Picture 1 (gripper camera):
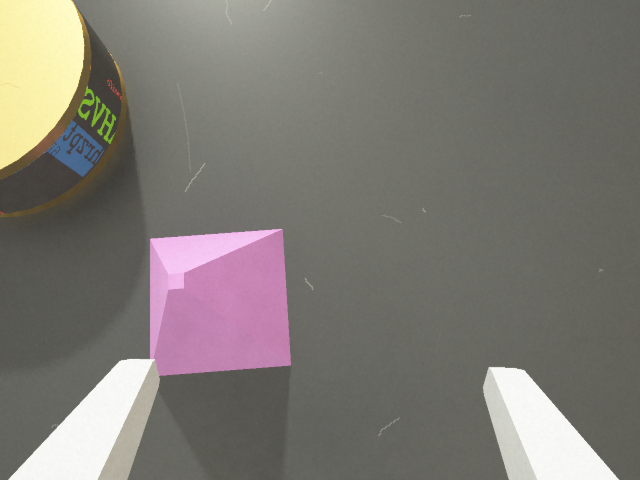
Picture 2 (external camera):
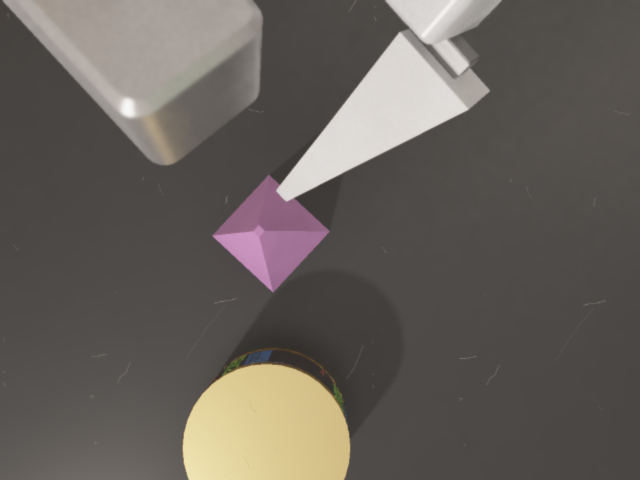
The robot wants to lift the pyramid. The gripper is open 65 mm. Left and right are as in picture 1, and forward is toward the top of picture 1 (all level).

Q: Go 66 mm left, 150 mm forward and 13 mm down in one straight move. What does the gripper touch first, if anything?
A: Nothing
